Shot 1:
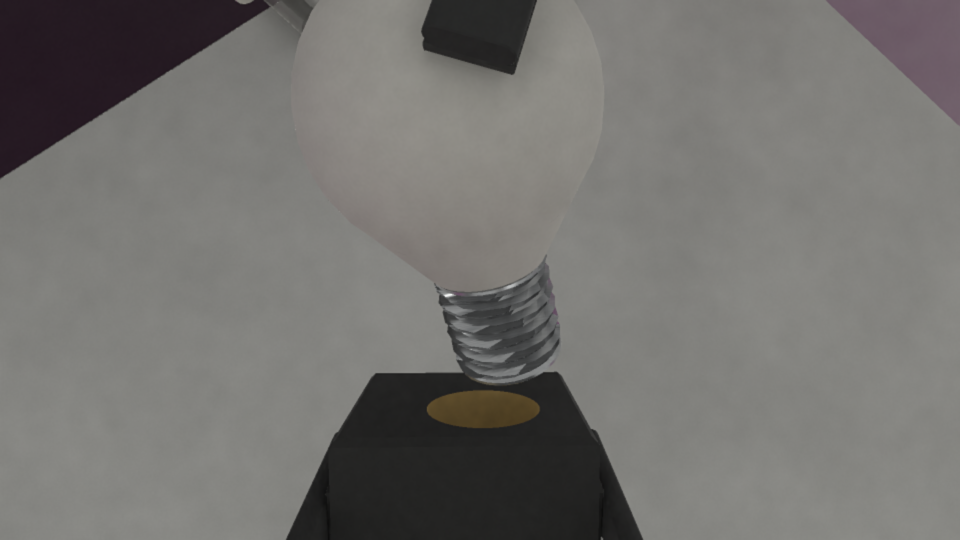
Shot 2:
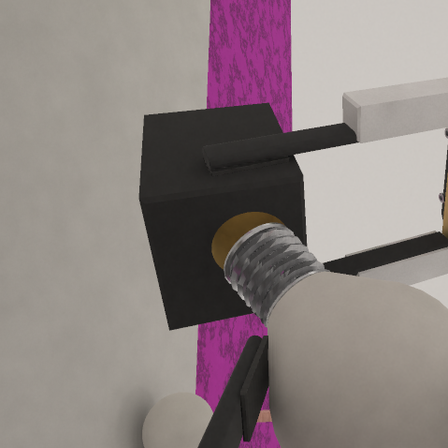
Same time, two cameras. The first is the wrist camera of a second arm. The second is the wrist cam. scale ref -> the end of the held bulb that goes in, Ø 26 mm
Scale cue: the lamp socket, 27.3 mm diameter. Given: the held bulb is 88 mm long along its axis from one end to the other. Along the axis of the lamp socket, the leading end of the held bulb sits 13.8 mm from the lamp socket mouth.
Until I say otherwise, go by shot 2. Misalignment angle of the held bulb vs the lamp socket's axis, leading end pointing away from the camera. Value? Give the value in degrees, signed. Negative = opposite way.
-16.3
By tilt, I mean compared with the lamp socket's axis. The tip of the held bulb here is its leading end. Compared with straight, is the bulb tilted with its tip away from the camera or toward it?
It's tilted with its tip toward the camera.
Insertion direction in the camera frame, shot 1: [0.00, 1.00, 0.10]
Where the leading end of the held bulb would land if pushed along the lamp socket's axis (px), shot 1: [510, 407]
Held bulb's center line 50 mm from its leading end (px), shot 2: [354, 362]
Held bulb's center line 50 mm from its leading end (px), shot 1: [461, 154]
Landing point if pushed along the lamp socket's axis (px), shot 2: [251, 229]
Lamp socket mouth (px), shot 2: [251, 245]
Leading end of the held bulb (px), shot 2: [256, 252]
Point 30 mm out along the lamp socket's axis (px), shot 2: [265, 299]
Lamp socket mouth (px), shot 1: [483, 407]
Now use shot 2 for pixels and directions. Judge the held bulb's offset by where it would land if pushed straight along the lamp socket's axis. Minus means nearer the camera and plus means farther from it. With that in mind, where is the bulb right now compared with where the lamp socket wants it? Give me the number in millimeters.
-6.4 mm
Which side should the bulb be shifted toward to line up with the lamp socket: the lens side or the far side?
the far side
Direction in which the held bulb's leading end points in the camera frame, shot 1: [0.22, 0.85, 0.48]
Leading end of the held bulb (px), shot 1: [510, 351]
